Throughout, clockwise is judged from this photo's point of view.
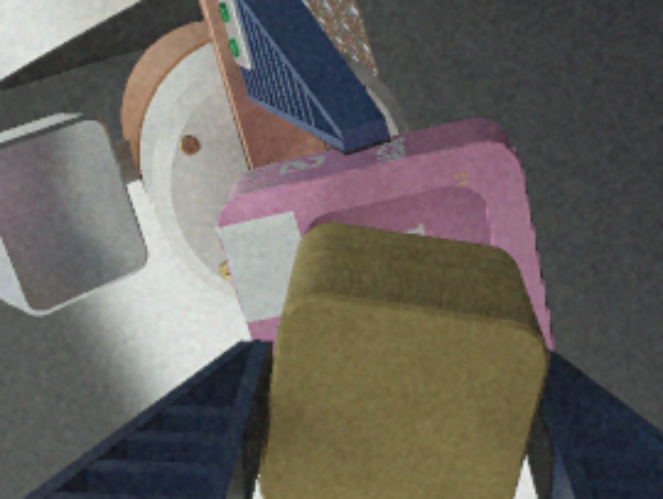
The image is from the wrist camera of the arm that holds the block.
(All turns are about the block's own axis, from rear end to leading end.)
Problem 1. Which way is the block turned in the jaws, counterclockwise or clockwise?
clockwise
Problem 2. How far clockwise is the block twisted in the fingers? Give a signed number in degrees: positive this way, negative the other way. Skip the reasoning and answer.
7
